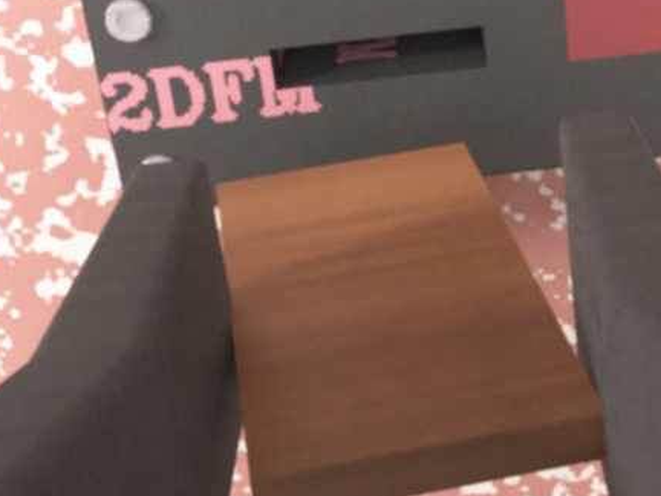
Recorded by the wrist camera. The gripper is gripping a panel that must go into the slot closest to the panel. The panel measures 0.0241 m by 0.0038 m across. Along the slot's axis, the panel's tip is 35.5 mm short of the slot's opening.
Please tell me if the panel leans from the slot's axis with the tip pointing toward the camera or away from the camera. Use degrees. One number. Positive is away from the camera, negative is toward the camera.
1
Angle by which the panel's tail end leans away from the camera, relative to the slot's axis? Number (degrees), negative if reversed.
-1
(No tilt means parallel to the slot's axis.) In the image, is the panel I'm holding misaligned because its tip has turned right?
No
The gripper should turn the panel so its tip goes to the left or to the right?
So the tip goes to the right.
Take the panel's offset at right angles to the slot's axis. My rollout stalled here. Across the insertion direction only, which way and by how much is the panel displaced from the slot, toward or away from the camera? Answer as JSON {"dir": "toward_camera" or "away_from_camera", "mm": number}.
{"dir": "away_from_camera", "mm": 0.8}
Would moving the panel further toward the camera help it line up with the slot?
Yes
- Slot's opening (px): [378, 58]
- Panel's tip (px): [343, 180]
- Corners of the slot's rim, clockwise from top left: [268, 49], [483, 25], [487, 67], [275, 90]
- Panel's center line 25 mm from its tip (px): [379, 296]
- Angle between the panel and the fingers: 9°
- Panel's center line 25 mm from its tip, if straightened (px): [332, 299]
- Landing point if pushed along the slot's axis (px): [353, 62]
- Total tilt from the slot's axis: 9°
